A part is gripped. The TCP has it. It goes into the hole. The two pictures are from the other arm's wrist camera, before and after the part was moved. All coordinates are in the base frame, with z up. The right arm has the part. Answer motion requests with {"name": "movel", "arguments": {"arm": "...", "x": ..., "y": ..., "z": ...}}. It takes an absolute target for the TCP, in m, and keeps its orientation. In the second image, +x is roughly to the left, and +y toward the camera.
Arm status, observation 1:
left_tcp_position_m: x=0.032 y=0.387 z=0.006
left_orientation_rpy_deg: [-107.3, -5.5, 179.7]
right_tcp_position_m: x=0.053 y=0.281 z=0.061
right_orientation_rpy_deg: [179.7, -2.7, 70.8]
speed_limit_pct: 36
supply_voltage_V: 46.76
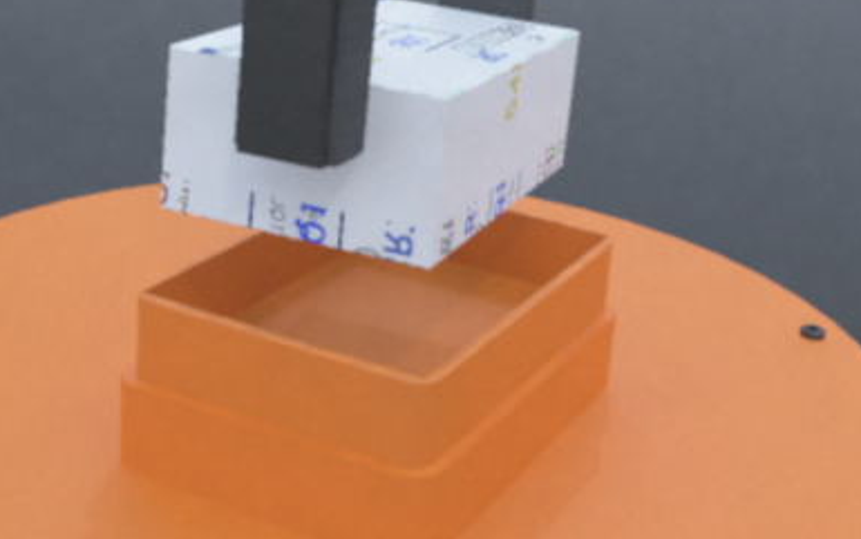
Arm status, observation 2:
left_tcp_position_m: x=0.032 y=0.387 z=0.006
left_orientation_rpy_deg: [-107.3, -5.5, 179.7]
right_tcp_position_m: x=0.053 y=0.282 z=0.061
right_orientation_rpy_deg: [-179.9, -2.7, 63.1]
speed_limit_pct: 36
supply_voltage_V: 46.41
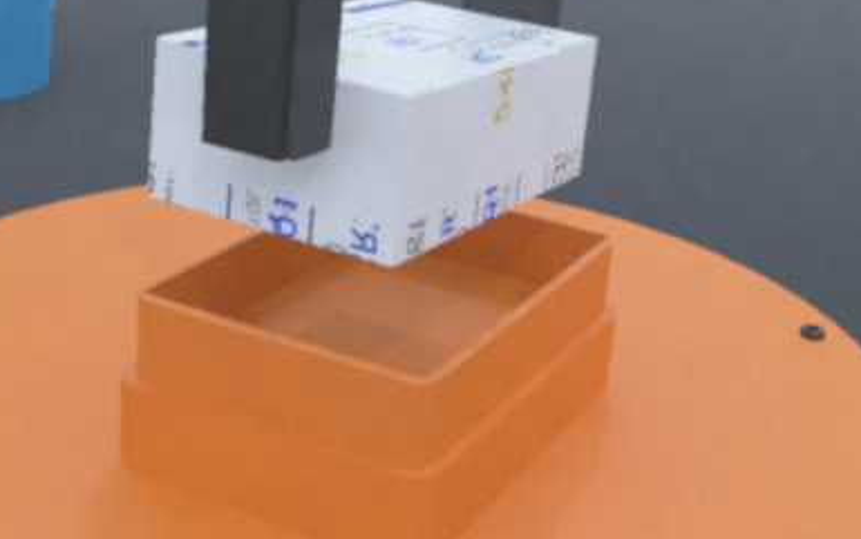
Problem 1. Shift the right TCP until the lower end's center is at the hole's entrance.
{"name": "movel", "arguments": {"arm": "right", "x": 0.050, "y": 0.280, "z": 0.048}}
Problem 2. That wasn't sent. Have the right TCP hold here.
{"name": "movel", "arguments": {"arm": "right", "x": 0.053, "y": 0.282, "z": 0.061}}
